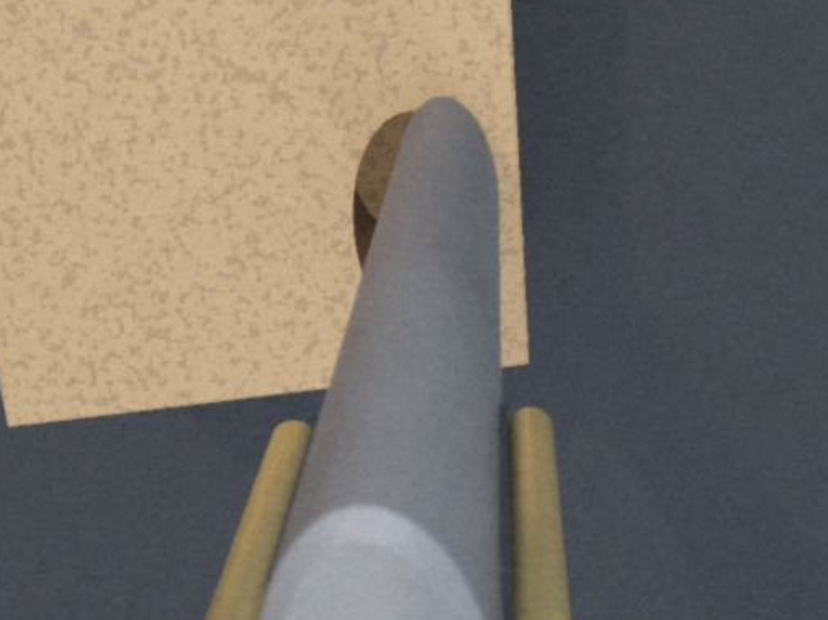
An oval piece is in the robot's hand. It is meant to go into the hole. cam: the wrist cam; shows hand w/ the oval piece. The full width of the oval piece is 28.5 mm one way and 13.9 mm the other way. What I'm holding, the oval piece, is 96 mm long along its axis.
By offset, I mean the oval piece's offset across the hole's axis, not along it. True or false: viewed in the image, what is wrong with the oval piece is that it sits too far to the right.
True
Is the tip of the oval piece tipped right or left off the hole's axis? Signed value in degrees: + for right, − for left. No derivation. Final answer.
8
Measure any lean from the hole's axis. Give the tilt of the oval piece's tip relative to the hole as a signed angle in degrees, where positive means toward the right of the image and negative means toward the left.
+8°
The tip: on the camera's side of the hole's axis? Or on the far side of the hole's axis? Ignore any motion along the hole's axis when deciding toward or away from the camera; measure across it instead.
camera's side
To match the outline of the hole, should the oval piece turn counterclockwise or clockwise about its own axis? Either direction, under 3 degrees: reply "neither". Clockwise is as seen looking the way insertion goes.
neither
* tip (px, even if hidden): (448, 196)
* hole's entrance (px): (419, 225)
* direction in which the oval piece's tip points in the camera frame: [-0.03, -0.30, 0.95]
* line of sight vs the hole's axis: 20 degrees
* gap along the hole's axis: 1.0 mm
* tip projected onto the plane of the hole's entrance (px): (447, 194)
